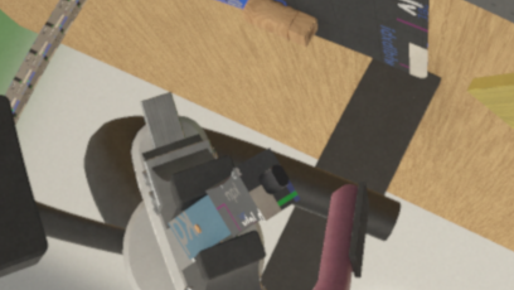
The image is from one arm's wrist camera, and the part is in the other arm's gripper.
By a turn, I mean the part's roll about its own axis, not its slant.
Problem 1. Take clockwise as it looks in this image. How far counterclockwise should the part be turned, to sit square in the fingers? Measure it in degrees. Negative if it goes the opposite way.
-12
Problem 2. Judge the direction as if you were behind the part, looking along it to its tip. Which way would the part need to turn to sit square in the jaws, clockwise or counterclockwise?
counterclockwise
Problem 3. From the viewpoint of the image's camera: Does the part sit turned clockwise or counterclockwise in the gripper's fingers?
counterclockwise
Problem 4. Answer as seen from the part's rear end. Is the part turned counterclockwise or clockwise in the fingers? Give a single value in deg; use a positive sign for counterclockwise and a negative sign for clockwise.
-12
